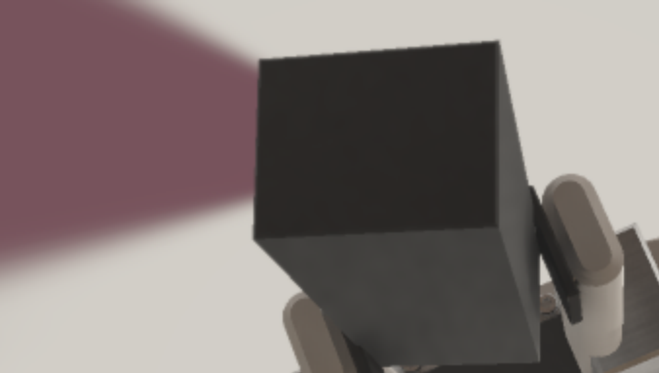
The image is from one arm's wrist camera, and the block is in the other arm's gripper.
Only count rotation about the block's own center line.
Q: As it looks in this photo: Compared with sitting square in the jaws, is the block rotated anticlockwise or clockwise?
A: Clockwise
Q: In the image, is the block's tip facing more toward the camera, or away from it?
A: Toward
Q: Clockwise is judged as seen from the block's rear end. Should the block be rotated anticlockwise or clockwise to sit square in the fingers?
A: Clockwise
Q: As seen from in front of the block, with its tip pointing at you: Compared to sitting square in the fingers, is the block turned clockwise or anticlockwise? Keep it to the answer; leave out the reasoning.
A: Clockwise
